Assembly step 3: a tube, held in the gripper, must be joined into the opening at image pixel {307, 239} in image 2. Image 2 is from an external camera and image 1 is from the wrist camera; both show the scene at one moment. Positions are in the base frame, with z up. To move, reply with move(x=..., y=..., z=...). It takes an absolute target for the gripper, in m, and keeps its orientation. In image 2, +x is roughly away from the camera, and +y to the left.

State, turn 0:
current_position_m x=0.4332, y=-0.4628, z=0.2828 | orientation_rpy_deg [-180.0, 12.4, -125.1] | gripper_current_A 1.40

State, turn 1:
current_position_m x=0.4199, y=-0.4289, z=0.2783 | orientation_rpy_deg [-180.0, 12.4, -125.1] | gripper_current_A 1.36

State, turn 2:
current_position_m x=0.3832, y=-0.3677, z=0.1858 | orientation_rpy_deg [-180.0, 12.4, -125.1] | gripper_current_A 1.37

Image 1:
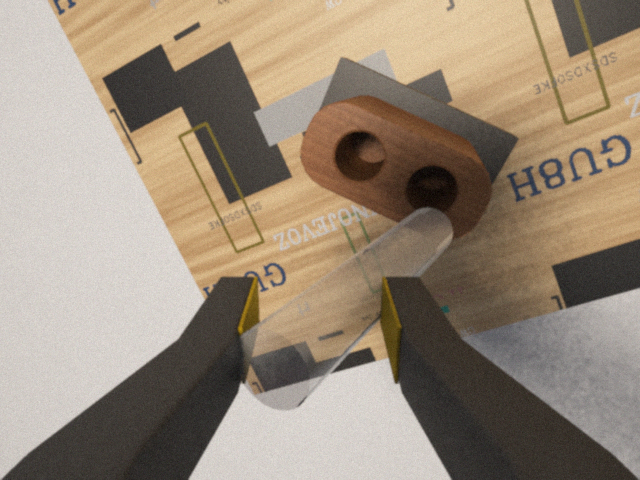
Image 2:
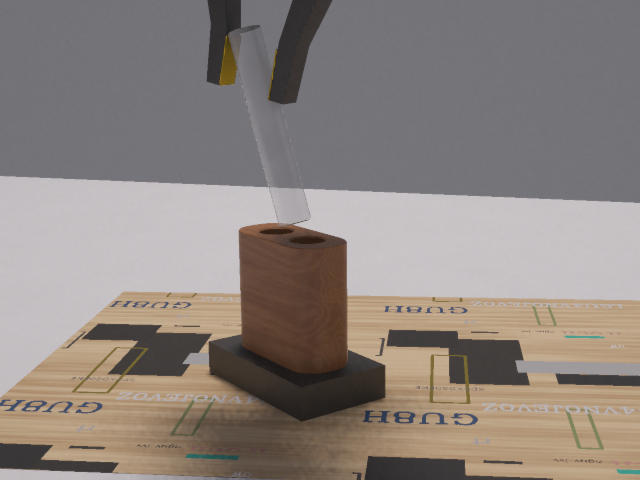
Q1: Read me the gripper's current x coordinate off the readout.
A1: 0.3832 m

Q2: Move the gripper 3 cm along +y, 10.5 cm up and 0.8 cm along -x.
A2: move(x=0.3752, y=-0.3377, z=0.2908)

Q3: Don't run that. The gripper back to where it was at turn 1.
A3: move(x=0.4199, y=-0.4289, z=0.2783)
